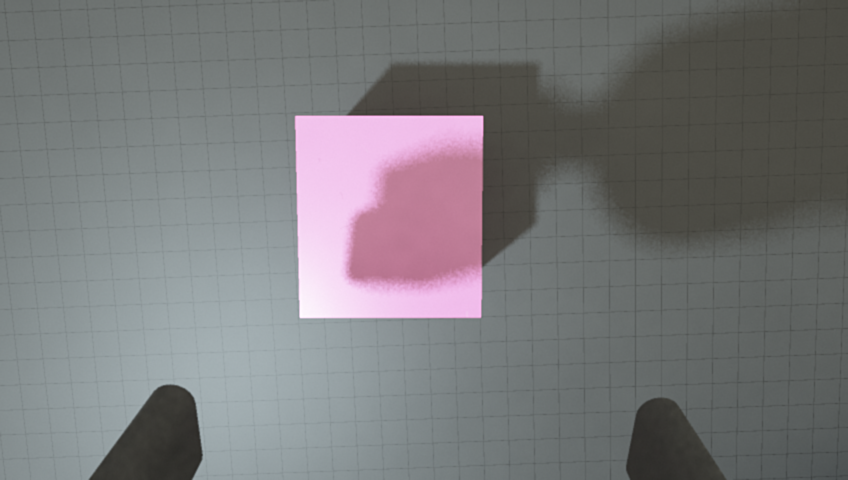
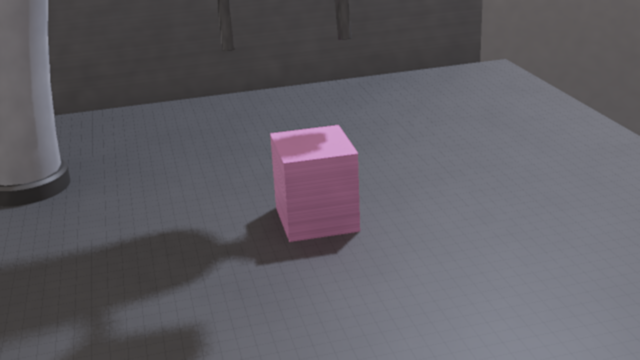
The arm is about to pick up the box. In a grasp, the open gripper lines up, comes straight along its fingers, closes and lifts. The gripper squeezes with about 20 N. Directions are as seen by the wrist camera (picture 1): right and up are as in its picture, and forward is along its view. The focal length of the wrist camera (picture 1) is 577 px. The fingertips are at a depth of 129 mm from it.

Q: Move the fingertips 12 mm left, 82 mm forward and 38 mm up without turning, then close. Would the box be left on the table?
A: No.

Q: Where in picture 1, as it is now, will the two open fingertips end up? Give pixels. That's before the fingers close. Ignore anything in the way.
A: [254, 249] and [517, 256]

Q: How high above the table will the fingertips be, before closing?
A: 71 mm

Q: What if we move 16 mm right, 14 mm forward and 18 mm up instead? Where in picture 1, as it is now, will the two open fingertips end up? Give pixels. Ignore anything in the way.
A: [287, 336] and [676, 347]

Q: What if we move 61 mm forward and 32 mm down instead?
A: [272, 464] and [563, 472]

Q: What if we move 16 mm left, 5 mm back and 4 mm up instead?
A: [115, 418] and [561, 430]

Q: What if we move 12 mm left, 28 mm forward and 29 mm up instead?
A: [197, 287] and [550, 297]

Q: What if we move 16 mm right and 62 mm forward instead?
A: [320, 367] and [609, 374]

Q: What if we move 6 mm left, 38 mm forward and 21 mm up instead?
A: [231, 313] and [562, 323]

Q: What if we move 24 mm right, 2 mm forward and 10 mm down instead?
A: [308, 466] and [730, 477]
